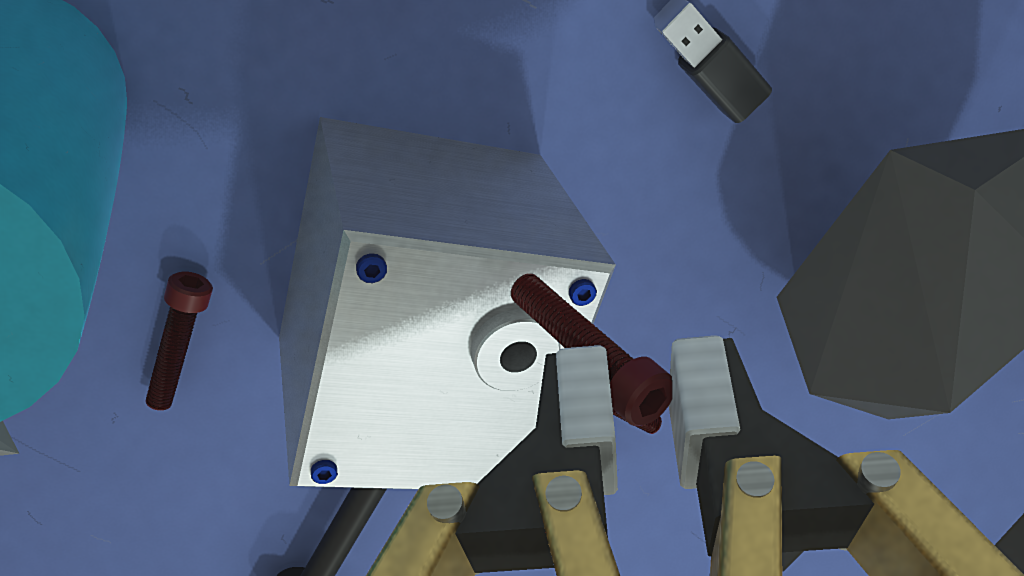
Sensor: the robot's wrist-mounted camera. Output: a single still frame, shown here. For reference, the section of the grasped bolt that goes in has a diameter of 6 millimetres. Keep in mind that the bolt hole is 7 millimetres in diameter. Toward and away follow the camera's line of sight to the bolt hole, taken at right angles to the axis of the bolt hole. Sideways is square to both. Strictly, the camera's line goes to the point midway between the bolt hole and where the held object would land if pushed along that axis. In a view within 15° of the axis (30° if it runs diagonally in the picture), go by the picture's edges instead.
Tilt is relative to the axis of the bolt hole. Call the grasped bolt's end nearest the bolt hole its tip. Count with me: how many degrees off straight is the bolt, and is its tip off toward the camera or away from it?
9 degrees, toward the camera.
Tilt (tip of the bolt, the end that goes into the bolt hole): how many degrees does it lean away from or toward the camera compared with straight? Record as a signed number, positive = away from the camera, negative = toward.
-9°
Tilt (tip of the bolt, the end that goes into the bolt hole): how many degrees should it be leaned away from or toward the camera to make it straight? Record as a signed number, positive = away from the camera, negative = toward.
9°
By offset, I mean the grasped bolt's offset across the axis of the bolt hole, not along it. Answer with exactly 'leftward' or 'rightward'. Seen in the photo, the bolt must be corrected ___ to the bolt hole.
leftward
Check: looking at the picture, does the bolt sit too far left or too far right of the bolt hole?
Too far right
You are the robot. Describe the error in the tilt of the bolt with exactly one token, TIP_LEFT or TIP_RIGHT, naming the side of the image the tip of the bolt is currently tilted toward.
TIP_LEFT
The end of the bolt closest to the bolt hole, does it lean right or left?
It leans left.
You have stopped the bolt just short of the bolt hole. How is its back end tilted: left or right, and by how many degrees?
Right, 16°
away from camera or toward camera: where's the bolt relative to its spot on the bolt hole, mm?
toward camera, 15.0 mm
